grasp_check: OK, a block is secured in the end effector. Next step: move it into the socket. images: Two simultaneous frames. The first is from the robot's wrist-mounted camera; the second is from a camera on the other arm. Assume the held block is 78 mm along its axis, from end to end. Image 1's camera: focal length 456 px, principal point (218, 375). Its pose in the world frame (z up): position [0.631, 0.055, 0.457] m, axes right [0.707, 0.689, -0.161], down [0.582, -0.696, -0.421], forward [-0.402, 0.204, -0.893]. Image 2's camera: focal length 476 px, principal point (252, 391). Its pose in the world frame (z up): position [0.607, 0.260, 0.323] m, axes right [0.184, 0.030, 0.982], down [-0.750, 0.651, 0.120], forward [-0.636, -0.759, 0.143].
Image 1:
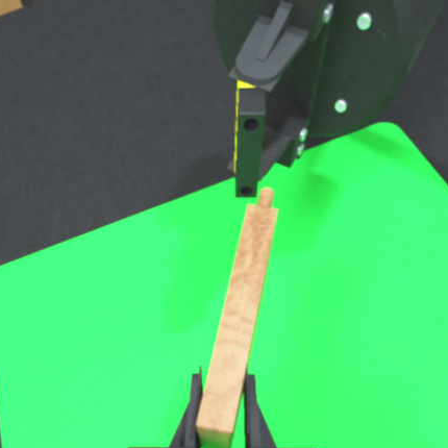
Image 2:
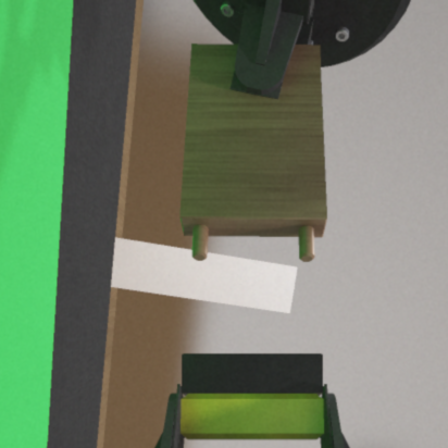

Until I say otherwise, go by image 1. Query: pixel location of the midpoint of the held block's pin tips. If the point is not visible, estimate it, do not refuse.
(263, 223)

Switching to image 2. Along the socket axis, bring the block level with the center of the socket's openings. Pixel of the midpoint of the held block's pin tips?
(253, 352)

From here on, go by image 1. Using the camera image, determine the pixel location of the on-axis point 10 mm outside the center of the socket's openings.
(248, 183)

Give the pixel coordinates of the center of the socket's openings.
(248, 160)

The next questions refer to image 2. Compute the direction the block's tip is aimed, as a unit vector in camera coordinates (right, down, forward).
[-0.01, 0.95, -0.31]

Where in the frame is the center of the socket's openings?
(252, 355)

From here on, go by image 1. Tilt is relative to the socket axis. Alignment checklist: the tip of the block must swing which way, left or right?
left

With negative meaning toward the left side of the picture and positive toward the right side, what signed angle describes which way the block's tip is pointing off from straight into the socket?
+11°

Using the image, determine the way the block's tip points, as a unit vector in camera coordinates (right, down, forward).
[0.21, -0.92, 0.33]

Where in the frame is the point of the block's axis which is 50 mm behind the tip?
(234, 357)

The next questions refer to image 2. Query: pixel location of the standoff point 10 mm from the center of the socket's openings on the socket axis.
(252, 321)

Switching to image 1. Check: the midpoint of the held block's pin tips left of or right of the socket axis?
Right

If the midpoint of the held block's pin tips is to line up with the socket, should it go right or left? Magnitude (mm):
Left, 4.6 mm

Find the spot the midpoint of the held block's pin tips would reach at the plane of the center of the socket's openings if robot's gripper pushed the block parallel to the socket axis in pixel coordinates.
(261, 160)

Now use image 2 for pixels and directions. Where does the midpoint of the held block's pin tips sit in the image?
(253, 258)

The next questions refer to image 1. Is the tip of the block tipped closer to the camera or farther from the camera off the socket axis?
Farther

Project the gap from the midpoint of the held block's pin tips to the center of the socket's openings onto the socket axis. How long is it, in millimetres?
27.2 mm
